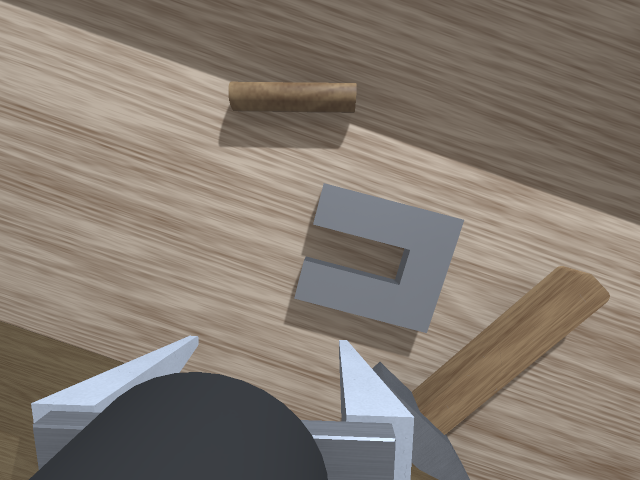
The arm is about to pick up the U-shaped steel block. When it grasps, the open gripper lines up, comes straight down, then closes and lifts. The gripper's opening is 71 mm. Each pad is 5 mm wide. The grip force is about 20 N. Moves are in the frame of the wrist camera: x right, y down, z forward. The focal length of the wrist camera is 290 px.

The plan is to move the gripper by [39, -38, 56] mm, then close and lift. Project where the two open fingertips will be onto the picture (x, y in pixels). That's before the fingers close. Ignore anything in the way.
[287, 258] and [390, 259]

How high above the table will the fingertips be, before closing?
17 mm

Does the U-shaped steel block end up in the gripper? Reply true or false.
false
